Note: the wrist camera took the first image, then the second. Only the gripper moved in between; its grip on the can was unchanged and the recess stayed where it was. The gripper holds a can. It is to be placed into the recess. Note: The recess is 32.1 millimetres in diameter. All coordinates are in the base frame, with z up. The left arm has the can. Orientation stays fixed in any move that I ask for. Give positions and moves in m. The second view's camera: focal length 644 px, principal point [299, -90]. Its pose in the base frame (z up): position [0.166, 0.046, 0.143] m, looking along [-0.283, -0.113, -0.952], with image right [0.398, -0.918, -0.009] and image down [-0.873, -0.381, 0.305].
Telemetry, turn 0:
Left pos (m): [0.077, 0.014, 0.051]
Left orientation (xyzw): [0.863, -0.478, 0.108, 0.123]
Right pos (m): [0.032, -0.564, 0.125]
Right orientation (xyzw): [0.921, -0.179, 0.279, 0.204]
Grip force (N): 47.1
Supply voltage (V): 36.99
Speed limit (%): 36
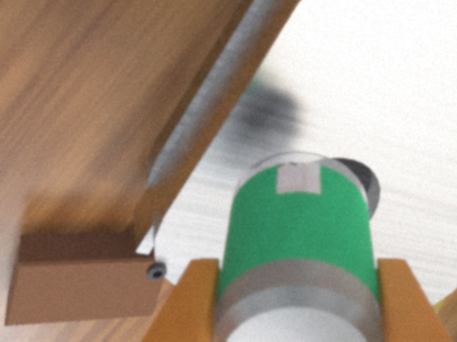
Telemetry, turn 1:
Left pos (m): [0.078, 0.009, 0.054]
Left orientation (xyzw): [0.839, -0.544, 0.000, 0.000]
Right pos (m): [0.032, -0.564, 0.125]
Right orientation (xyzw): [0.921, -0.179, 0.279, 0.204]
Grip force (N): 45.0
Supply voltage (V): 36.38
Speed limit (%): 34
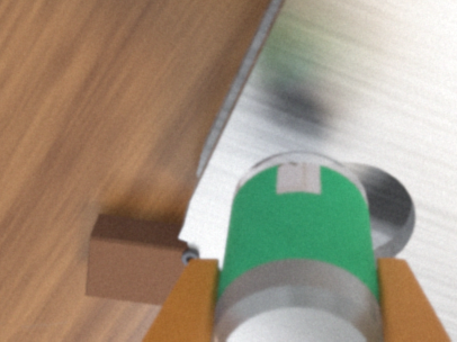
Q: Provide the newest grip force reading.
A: 45.0 N
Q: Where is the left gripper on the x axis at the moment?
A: 0.078 m
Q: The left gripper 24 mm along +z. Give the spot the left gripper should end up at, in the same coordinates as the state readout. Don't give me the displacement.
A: [0.078, 0.009, 0.078]
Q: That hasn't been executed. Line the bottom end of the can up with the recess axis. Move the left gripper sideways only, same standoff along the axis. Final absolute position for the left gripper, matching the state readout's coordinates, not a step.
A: [0.067, -0.008, 0.054]
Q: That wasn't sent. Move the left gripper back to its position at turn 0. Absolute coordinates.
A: [0.077, 0.014, 0.051]
